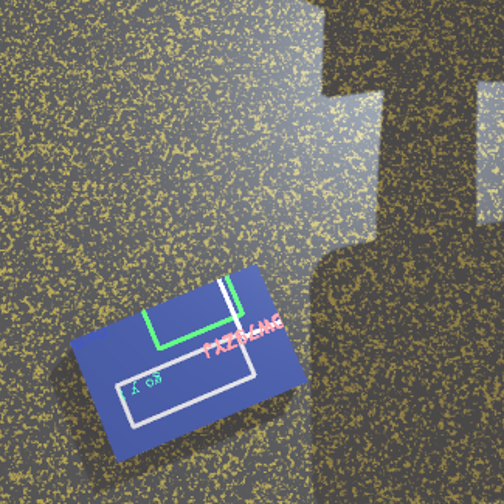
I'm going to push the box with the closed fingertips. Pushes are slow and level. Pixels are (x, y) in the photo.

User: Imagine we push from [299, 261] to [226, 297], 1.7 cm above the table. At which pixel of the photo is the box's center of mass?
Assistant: [187, 362]

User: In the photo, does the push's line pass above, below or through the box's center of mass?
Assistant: Above it

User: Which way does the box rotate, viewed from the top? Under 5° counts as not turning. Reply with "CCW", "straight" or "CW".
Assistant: CCW
